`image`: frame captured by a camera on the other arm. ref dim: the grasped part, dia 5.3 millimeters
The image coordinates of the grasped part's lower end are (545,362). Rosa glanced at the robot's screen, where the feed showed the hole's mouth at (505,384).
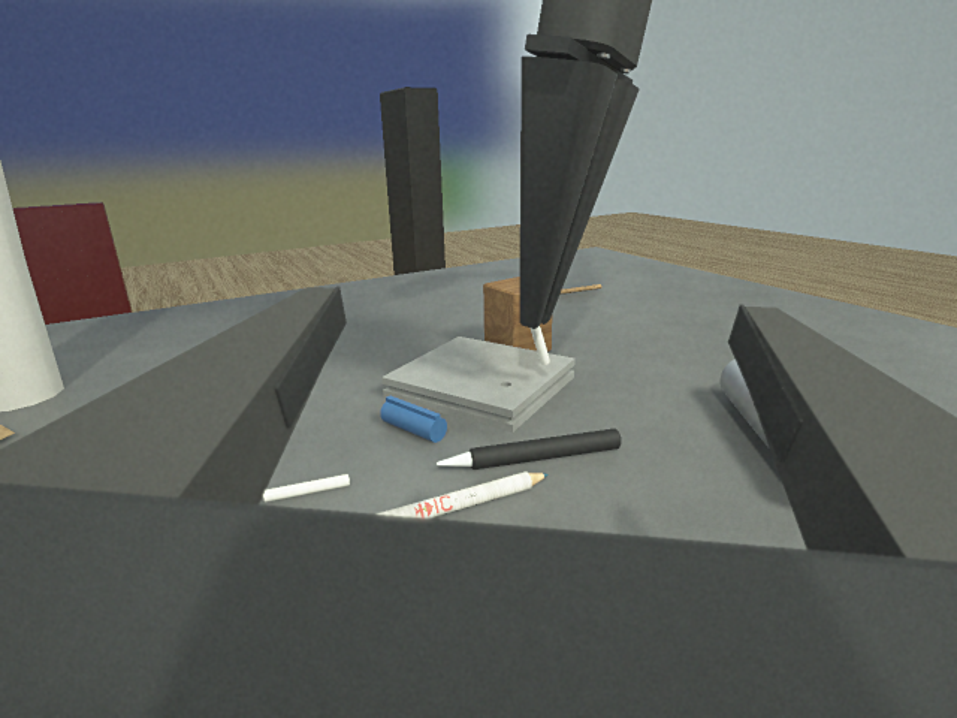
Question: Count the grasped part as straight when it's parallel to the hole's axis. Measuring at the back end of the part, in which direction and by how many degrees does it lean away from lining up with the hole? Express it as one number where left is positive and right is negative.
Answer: +15°
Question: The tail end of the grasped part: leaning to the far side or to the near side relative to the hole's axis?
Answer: near side
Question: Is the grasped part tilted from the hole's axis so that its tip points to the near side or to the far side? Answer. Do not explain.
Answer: far side
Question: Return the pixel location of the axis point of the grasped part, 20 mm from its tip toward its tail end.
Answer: (537,334)
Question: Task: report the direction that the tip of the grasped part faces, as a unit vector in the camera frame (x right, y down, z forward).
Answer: [0.29, 0.77, 0.56]
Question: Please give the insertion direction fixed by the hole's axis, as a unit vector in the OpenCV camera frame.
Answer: [0.02, 0.93, 0.37]
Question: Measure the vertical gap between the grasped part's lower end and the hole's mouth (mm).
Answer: 12.5 mm
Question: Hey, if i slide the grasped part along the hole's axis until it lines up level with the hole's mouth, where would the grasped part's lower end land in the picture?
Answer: (544,382)
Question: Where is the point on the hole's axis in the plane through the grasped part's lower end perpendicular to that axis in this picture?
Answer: (505,364)
